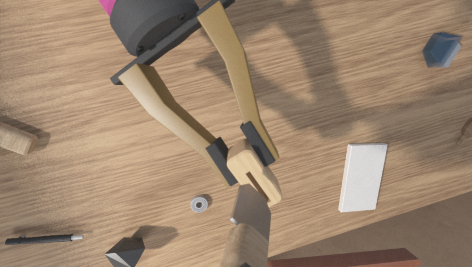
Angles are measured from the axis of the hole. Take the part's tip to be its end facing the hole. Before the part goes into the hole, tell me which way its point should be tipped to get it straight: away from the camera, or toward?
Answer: Away
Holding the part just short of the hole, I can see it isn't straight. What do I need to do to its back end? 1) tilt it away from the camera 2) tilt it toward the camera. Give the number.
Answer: 2
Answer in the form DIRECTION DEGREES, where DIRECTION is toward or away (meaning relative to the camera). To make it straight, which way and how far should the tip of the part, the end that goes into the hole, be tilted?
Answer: away 5
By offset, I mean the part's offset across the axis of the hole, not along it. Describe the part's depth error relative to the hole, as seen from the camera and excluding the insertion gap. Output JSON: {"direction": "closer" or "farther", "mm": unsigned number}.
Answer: {"direction": "closer", "mm": 5.5}
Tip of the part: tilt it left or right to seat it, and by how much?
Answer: Left by 12°
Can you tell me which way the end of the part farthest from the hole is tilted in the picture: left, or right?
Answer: Left
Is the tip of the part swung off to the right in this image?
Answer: Yes.
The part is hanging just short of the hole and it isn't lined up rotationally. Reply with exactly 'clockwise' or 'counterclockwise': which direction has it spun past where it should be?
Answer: counterclockwise
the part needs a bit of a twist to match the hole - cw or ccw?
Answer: cw
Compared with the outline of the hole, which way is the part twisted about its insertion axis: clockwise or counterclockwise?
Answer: It's twisted counterclockwise.
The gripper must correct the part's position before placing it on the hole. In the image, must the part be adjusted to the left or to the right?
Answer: To the right
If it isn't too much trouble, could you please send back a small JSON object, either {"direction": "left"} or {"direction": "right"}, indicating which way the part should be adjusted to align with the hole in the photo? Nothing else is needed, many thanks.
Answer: {"direction": "right"}
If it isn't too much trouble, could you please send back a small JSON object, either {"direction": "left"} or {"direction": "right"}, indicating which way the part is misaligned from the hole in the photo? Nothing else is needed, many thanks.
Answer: {"direction": "left"}
